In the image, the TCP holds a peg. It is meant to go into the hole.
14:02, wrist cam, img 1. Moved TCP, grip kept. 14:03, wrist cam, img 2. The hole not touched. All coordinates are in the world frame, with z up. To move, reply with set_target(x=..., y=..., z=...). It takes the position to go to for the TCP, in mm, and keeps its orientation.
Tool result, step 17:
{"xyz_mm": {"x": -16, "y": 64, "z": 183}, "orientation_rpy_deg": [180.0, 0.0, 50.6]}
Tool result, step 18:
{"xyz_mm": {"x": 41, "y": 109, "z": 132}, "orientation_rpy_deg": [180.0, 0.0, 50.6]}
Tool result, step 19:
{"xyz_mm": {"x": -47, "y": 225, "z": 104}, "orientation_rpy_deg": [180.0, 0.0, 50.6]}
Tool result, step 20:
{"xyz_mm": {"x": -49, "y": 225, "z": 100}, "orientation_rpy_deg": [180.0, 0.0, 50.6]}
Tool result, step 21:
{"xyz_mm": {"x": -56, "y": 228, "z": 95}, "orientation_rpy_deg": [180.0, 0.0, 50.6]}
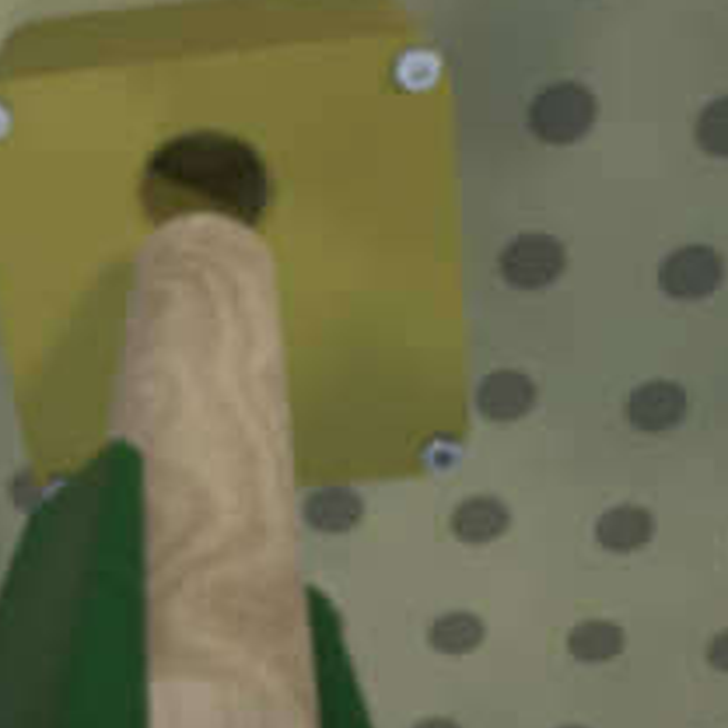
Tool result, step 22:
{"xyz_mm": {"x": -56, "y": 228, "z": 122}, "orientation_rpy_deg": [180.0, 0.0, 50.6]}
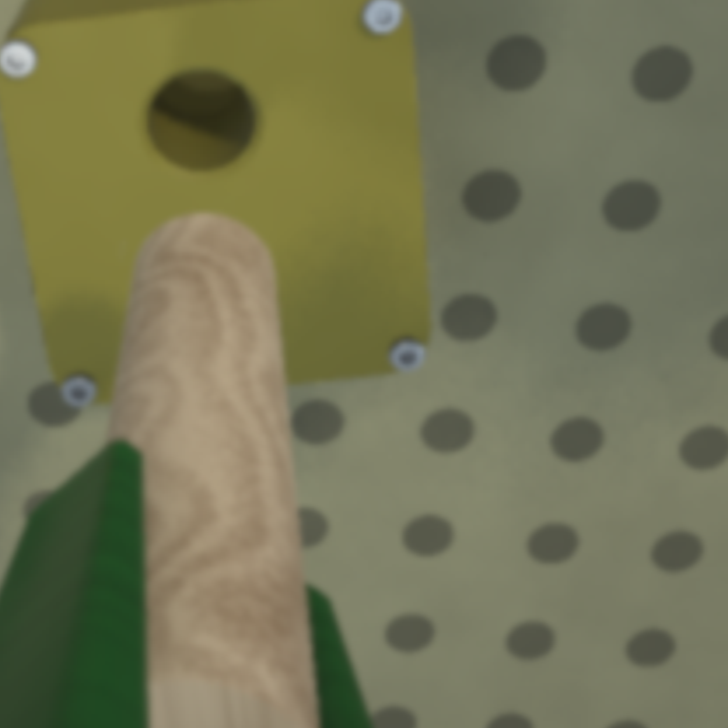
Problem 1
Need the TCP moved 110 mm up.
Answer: set_target(x=-56, y=228, z=232)
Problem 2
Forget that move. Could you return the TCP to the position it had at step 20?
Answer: set_target(x=-49, y=225, z=100)
